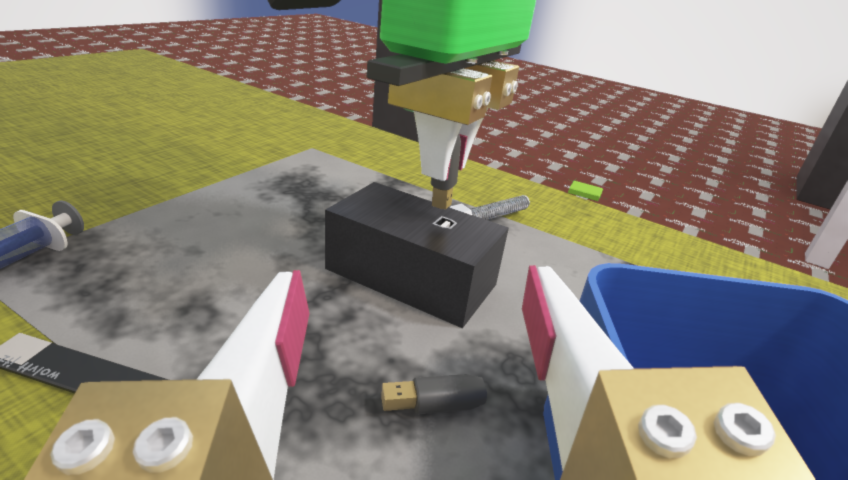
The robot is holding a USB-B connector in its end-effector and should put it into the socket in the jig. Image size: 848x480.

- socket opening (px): (445, 222)
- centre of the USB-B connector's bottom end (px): (442, 204)
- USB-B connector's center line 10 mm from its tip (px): (443, 187)
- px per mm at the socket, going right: 2.0
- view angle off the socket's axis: 62°
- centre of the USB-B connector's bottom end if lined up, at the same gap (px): (447, 208)
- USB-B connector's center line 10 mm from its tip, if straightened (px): (444, 186)
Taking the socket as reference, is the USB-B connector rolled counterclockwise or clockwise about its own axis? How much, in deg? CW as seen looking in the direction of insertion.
Hard to tell from this view: probably between 25° clockwise and 4° counterclockwise. I'd look again from closer, or from another side.
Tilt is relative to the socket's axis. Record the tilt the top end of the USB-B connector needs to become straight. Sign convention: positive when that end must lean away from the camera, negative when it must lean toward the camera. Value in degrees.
7°
